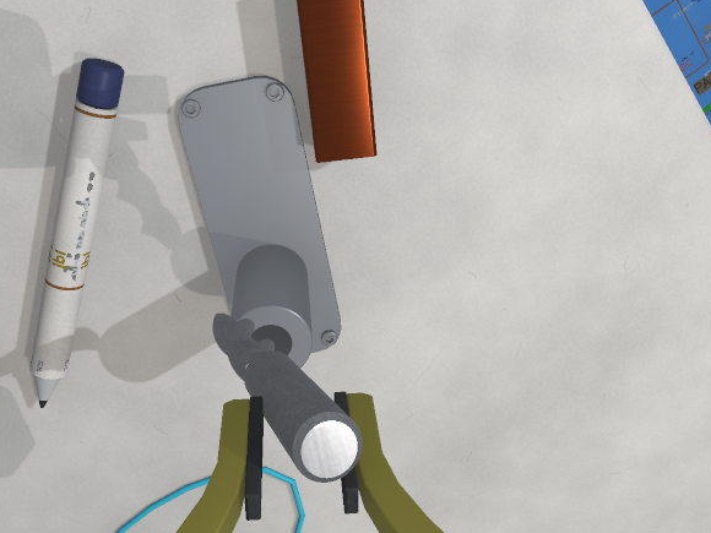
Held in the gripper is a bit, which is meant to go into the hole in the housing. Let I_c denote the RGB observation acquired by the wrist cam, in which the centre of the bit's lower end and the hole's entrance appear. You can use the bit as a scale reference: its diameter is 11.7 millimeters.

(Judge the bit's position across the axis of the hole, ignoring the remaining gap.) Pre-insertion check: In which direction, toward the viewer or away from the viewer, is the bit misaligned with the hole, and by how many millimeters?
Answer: Toward the viewer, 6.9 mm
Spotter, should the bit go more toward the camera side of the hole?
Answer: No
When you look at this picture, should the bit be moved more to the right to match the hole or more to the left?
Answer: right
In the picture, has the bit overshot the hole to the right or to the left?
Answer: It has overshot to the left.
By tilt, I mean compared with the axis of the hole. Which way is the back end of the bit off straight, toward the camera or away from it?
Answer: Toward the camera, by 19°.
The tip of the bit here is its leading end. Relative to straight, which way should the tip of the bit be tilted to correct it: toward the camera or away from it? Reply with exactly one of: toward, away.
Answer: toward
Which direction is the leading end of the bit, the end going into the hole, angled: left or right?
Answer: left
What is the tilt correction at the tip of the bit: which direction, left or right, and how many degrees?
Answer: Right, 10°
